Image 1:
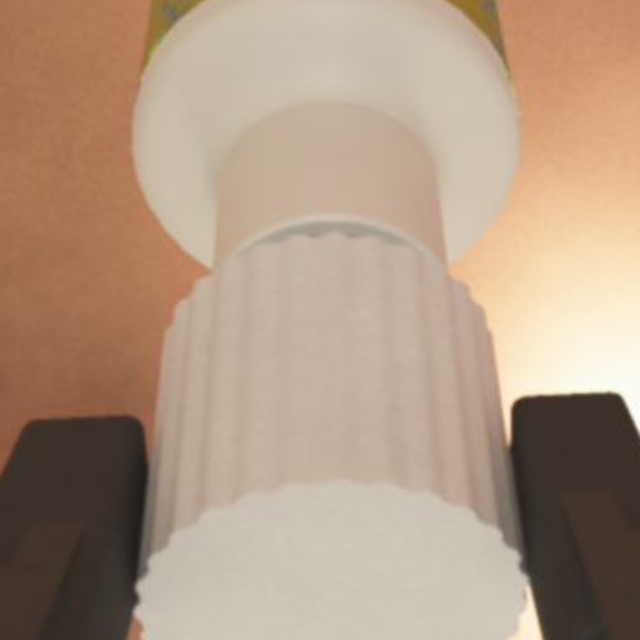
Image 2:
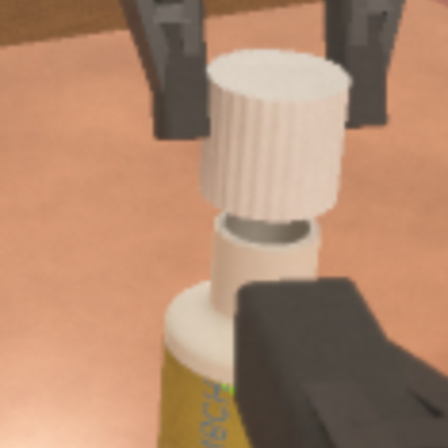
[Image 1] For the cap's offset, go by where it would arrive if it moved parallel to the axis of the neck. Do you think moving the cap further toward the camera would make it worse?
Yes
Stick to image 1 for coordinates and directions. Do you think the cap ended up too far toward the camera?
Yes
